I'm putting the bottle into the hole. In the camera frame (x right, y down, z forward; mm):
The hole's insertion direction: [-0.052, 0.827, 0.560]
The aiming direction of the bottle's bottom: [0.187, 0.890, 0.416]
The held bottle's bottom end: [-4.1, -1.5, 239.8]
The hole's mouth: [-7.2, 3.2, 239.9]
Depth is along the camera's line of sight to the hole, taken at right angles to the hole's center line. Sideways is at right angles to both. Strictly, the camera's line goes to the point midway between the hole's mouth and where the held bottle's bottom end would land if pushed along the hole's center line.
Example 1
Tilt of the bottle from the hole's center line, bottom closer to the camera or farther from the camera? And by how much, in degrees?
Closer, 9 degrees

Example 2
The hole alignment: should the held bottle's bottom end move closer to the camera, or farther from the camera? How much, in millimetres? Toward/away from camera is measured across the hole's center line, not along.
Closer, 2.6 mm

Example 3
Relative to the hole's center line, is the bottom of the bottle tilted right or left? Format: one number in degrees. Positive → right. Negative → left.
14

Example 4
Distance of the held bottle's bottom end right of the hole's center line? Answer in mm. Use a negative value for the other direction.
2.8
